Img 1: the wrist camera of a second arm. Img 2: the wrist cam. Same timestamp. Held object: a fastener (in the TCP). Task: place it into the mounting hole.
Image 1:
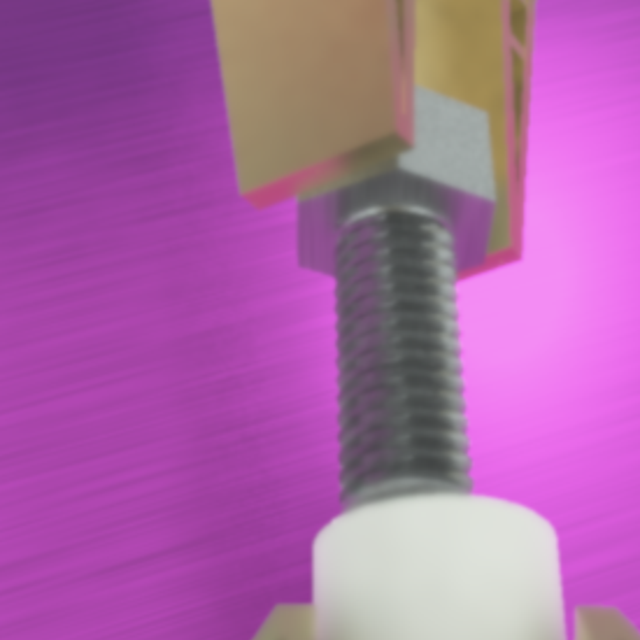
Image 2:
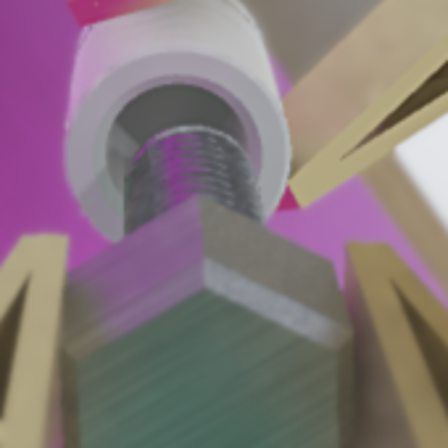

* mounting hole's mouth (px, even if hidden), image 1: x=434, y=540
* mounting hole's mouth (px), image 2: x=177, y=156
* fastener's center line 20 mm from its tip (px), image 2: x=200, y=307
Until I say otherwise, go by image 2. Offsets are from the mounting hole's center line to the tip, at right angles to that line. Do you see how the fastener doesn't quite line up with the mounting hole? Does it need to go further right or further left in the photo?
It needs to go further left.
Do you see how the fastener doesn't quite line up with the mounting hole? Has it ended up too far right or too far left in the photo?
It's ended up too far right.
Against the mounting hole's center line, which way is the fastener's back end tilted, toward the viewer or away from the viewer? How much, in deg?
1° away
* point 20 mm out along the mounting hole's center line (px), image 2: x=185, y=265
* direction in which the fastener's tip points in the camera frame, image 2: [-0.03, -0.17, 0.99]
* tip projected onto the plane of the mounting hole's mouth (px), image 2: x=190, y=176
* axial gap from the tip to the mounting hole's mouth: 2 mm
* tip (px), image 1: x=408, y=514
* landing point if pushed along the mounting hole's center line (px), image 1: x=409, y=541
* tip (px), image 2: x=191, y=186
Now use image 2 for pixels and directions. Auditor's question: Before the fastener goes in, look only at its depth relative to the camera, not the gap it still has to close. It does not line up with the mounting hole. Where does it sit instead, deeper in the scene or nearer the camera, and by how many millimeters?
Deeper in the scene, 2 mm
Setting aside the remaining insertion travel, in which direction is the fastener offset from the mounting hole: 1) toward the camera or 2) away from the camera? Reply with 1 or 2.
2
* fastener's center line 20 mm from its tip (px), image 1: x=396, y=278
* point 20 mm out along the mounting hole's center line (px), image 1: x=423, y=298
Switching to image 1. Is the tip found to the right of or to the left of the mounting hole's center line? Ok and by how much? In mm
2 mm left
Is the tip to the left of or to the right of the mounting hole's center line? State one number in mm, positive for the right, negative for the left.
-2
